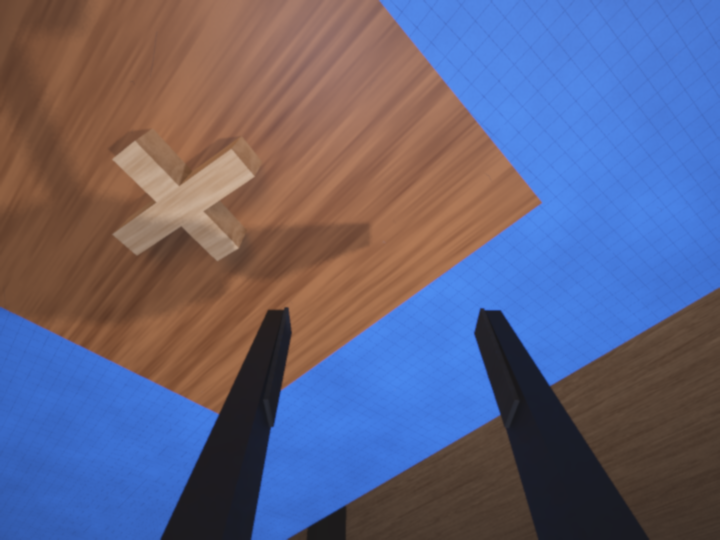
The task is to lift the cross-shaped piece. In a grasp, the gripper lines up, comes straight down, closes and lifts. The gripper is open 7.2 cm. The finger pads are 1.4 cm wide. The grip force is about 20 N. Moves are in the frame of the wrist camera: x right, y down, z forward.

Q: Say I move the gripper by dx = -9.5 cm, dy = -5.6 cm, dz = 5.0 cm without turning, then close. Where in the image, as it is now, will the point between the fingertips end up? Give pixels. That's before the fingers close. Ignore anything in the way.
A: [191, 198]

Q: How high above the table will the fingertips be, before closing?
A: 0.8 cm

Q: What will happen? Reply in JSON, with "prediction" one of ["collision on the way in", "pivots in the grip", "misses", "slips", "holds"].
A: {"prediction": "holds"}

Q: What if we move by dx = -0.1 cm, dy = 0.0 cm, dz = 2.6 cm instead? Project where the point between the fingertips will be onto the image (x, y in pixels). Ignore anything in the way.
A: [378, 313]

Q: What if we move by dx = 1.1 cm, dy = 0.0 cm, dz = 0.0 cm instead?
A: [411, 319]

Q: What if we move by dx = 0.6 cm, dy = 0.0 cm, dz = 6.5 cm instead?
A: [387, 305]

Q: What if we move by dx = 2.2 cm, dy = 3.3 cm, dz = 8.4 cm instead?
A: [411, 358]

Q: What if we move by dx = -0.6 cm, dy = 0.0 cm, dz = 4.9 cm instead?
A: [366, 308]

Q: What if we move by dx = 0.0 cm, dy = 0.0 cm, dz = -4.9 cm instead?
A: [394, 343]

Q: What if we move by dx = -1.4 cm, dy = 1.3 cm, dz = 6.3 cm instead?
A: [350, 330]
